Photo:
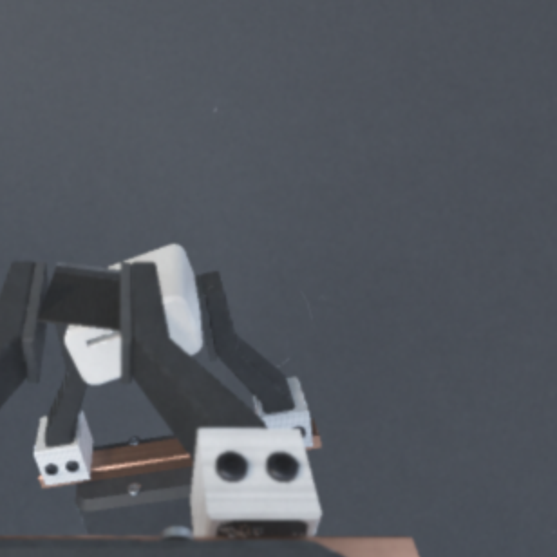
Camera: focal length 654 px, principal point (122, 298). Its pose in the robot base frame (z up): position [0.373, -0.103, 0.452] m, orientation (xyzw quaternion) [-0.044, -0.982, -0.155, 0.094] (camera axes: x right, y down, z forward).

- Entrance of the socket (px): (116, 334)
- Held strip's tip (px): (89, 267)
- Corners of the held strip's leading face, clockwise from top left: (57, 261), (121, 269), (121, 272), (57, 264)
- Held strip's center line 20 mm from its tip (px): (85, 289)
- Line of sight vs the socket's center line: 27.6°
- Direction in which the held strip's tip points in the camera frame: [0.00, -0.32, 0.95]
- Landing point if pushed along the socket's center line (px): (89, 266)
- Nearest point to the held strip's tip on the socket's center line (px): (116, 335)
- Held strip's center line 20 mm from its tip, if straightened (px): (80, 296)

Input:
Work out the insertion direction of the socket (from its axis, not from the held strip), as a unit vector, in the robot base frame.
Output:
[-0.27, -0.10, -0.96]

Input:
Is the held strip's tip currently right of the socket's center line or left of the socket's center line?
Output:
Left

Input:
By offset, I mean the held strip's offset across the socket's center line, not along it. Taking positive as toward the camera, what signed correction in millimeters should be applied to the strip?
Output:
-18.8 mm

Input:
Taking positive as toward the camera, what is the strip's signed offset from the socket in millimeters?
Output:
+18.8 mm

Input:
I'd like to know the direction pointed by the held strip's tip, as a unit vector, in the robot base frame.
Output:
[-0.20, 0.00, -0.98]

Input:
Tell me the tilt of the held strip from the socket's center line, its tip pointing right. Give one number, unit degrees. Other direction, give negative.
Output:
-2.4

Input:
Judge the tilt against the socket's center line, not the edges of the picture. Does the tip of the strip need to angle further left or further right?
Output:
Further right

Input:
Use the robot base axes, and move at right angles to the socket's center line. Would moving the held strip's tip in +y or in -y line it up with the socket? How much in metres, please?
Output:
0.0212 m +y

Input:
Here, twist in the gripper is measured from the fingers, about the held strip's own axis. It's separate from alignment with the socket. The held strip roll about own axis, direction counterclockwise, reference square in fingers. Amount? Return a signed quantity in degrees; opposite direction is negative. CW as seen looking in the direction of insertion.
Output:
-7.4

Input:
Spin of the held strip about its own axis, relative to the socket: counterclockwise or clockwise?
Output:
Clockwise

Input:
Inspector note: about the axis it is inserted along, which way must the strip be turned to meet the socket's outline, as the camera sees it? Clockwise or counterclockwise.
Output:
counterclockwise

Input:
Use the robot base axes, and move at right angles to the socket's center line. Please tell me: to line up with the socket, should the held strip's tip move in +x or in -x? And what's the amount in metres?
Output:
0.0063 m -x

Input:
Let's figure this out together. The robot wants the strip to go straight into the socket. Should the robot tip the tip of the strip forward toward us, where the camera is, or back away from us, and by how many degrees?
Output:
Forward toward us, 6.4 degrees.

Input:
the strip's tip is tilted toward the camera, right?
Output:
no
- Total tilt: 6.8°
